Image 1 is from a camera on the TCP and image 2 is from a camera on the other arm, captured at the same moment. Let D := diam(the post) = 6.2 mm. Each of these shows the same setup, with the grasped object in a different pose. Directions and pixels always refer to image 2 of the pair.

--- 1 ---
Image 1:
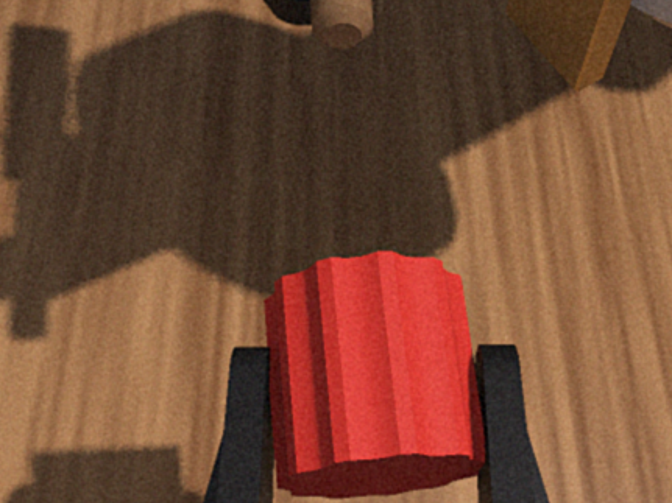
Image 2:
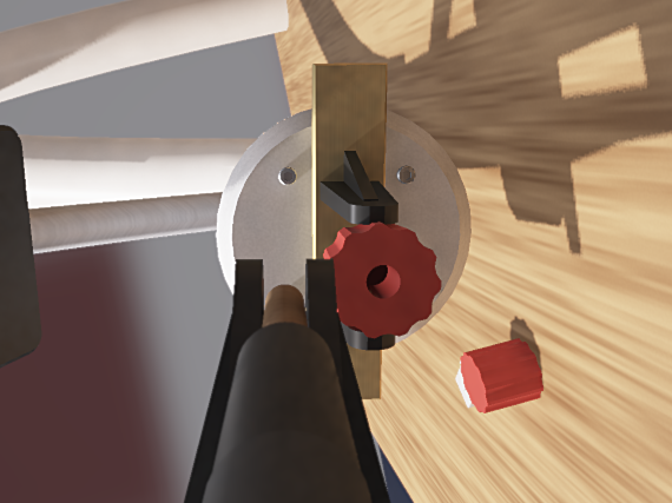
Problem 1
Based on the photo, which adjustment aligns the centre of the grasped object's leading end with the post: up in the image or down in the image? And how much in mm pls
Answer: Up, 0.6 mm
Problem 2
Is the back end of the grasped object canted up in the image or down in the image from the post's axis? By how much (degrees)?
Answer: Down, 3°
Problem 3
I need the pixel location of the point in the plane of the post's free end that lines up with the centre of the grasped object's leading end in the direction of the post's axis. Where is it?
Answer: (401, 304)
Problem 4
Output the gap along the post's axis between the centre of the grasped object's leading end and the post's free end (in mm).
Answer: 20.0 mm

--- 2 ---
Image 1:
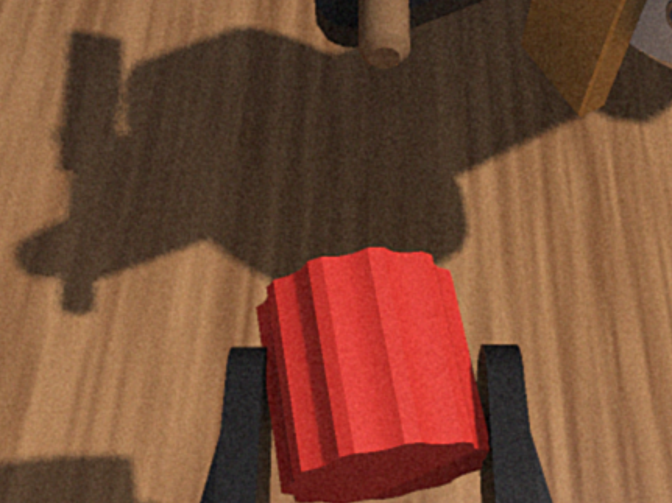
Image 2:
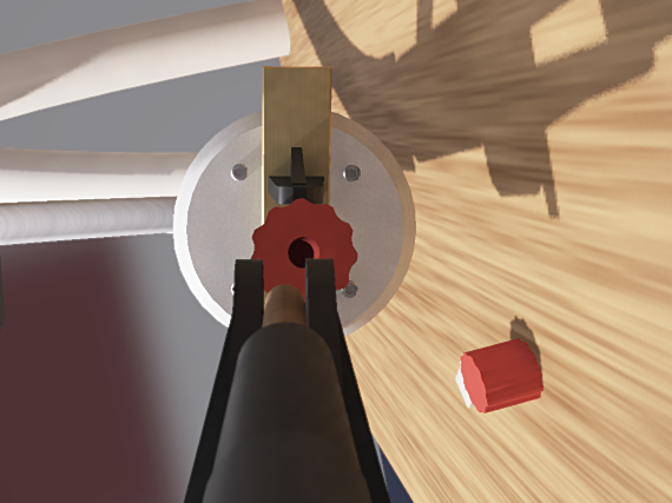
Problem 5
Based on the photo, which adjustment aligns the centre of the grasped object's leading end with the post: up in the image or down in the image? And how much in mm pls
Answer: Down, 3.6 mm
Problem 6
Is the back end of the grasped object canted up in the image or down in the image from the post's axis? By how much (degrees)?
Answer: Down, 9°
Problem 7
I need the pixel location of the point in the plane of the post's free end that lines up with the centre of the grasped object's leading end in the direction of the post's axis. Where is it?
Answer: (309, 279)
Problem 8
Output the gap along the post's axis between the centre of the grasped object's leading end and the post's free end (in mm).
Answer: 30.0 mm
